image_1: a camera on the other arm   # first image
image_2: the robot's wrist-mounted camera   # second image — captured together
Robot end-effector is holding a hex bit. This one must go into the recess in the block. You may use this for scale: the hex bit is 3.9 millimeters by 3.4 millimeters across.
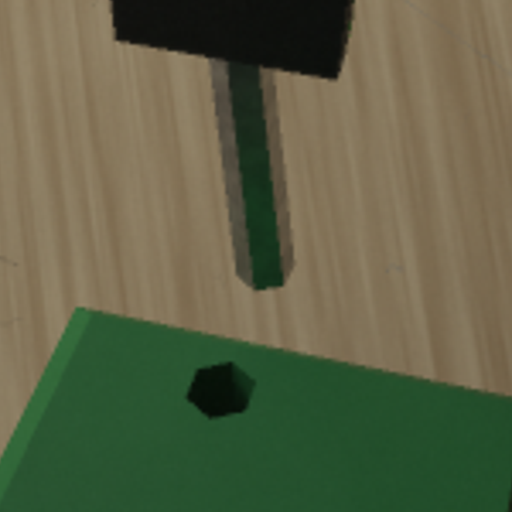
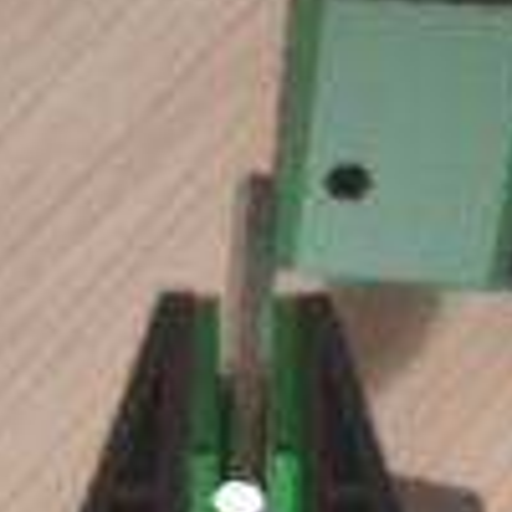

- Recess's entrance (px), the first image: [221, 389]
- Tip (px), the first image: [266, 273]
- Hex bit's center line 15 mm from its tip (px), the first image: [244, 88]
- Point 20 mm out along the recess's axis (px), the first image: [206, 144]
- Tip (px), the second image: [257, 185]
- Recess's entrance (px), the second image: [347, 182]
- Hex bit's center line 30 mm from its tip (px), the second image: [242, 441]
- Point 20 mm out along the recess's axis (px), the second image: [353, 331]
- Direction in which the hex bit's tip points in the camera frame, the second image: [0.04, -0.72, 0.69]
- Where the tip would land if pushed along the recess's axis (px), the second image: [257, 169]
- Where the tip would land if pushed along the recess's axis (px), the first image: [267, 297]
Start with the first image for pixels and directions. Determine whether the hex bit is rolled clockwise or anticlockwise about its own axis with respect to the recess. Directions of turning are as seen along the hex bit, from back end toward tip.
Clockwise
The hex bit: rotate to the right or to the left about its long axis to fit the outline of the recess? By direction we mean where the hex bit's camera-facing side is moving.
Right
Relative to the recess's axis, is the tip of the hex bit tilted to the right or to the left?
Right
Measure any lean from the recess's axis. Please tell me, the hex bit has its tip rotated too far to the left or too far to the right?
Too far to the right.
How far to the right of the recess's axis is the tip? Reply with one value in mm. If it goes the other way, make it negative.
+3
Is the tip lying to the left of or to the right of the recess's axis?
Right
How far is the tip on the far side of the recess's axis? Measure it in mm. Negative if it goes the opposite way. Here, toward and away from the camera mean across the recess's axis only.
+7
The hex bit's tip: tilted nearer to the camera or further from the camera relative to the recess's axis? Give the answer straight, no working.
Nearer
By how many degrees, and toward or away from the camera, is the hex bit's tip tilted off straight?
3 degrees, toward the camera.
